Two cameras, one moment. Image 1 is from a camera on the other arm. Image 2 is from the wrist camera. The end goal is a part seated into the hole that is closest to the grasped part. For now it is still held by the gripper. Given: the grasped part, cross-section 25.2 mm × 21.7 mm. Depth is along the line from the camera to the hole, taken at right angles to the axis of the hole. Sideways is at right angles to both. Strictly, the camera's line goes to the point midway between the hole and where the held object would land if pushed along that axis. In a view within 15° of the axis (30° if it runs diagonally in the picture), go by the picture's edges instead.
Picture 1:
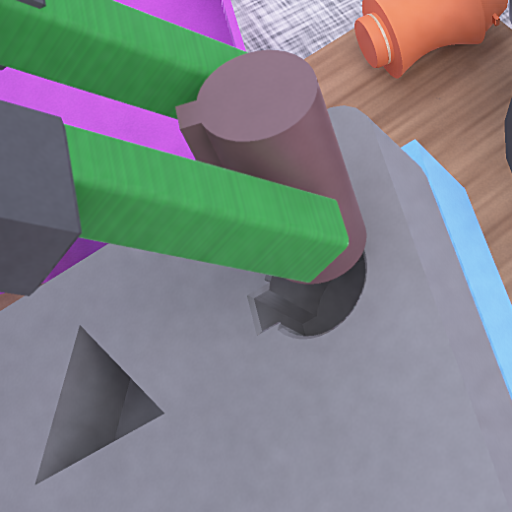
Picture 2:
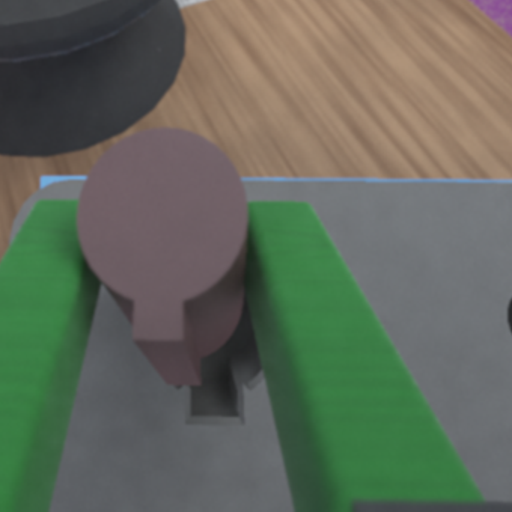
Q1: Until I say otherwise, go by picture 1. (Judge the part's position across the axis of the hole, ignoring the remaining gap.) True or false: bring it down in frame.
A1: True
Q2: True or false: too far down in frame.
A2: False
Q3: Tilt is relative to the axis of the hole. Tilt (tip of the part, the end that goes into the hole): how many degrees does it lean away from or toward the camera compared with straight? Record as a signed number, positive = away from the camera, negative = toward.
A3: 8°
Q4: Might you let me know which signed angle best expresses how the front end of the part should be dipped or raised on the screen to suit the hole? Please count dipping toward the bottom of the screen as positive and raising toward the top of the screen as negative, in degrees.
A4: -20°
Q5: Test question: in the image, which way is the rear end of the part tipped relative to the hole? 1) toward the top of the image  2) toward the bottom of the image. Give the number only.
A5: 1
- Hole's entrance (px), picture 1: [313, 280]
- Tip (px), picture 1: [316, 241]
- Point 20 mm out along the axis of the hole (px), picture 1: [258, 246]
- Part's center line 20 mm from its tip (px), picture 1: [292, 182]
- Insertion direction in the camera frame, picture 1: [0.43, 0.32, 0.84]
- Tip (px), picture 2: [184, 290]
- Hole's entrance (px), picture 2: [213, 317]
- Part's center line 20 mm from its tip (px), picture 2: [176, 260]
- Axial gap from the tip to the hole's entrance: 4 mm
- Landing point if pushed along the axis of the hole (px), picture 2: [184, 286]
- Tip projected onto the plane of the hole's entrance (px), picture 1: [327, 248]
